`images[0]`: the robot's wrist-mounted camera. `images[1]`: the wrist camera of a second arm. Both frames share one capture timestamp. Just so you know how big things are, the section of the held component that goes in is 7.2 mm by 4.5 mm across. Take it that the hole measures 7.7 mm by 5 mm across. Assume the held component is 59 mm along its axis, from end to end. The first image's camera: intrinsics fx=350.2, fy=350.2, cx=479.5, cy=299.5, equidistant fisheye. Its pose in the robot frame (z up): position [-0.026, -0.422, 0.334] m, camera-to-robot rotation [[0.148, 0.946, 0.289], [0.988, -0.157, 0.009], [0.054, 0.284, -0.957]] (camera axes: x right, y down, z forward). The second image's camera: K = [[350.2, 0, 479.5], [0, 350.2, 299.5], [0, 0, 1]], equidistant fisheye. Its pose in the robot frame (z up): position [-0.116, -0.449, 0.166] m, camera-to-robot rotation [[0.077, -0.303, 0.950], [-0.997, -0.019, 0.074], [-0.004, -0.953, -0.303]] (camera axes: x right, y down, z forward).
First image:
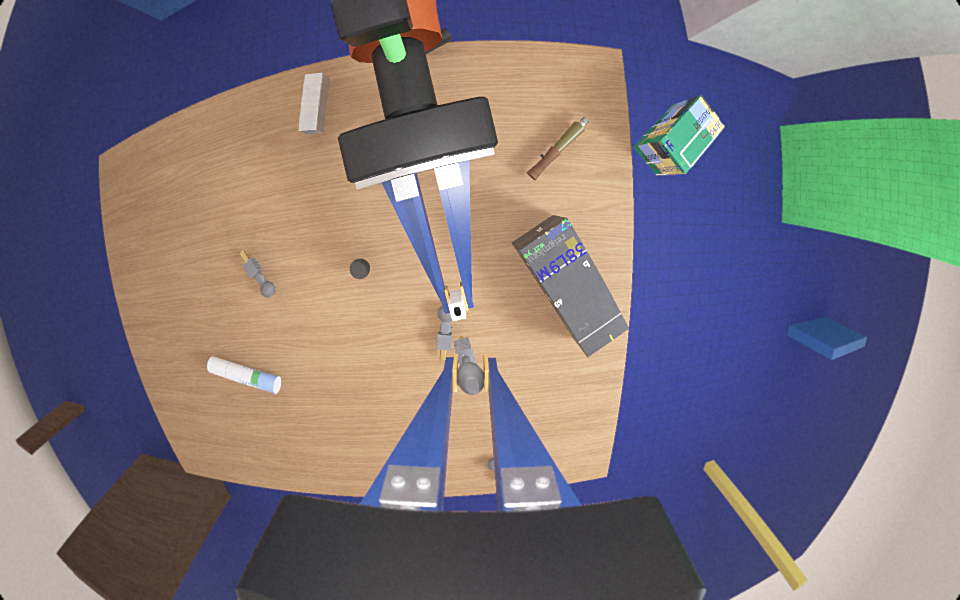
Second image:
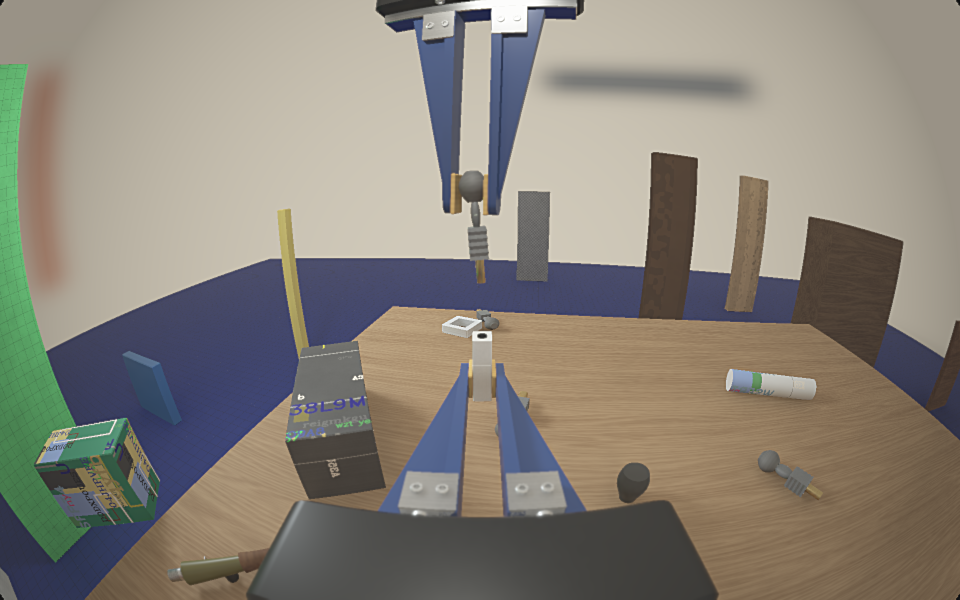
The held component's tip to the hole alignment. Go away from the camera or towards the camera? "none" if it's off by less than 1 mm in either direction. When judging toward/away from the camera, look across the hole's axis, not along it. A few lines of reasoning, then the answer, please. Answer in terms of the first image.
The first image: tip at (462, 340), hole at (457, 311)
The second image: tip at (481, 282), hole at (482, 335)
Let g be the gap along the axis, d the offset away from the first image's camera, and s the offset to the right in the first image
s ≈ 3.2 mm
In the first image it looks 19.3 mm out along the axis: 0.32 g + 0.95 d - 0.02 s = 19.3
In the second image it looks 28.7 mm out along the axis: 0.92 g + 0.38 d + 0.09 s = 28.7
Solving: g = 26.1 mm, d = 11.6 mm
Answer: Towards
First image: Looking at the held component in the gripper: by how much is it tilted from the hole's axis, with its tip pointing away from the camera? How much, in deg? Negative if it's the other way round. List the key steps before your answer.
Tip at (462, 340)
50 mm back along its center line: (470, 377)
If it were straight, that would be at (462, 377)
The difference has a component of 0.8 px away from the camera
At about 1.6 px/mm, that's 0.8 / 1.6 = 0.5 mm
Its rear end leans asin(0.5 / 50) = 1° that way, so its tip points towards the camera
Answer: -1
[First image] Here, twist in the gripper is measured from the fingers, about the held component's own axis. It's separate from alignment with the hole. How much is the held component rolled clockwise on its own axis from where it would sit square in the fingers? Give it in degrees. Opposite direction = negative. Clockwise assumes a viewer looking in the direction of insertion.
-16
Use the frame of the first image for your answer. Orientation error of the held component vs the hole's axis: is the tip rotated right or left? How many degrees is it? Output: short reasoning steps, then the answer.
Tip at (462, 340)
50 mm back along its center line: (470, 377)
If it were straight, that would be at (462, 377)
The difference has a component of 7.7 px right
At about 1.86 px/mm, that's 7.7 / 1.86 = 4.1 mm
Its rear end leans asin(4.1 / 50) = 5° that way, so its tip points left
Answer: 5 degrees left
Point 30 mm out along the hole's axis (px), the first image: (457, 326)
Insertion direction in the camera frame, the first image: [-0.06, -0.29, 0.96]
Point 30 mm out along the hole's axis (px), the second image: (482, 280)
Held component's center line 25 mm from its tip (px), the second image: (477, 235)
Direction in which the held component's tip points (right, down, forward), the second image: [0.08, 0.96, 0.27]
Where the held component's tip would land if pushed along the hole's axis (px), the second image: (481, 327)
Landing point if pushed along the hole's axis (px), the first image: (461, 326)
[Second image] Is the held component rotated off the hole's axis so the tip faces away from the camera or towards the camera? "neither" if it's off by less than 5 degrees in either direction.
neither
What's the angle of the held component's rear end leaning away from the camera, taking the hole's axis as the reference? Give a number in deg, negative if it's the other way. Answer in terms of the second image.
2
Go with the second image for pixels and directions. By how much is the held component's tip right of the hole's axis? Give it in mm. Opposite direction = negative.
-0.4
